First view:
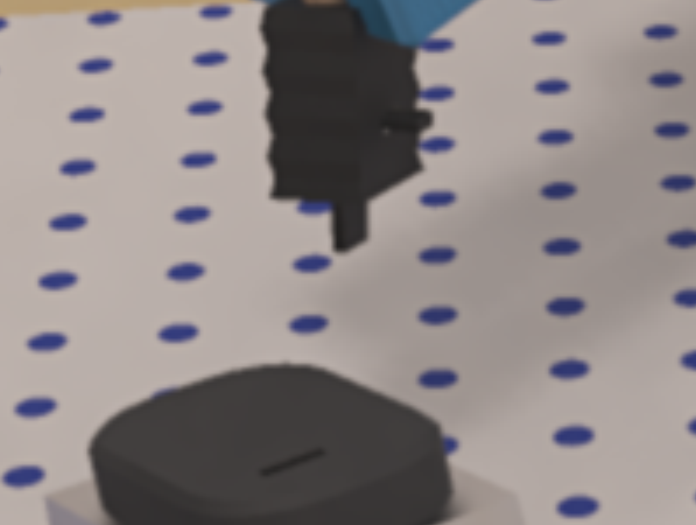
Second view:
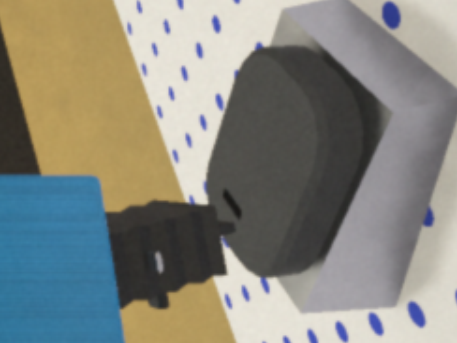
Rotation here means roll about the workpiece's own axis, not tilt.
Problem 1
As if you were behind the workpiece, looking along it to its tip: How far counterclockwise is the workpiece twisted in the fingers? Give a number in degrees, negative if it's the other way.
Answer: +30.0

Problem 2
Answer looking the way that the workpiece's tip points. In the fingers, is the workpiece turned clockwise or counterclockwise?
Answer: counterclockwise

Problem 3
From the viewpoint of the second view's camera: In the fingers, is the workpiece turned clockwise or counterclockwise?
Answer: counterclockwise

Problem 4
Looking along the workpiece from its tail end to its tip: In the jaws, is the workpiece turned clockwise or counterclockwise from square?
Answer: counterclockwise
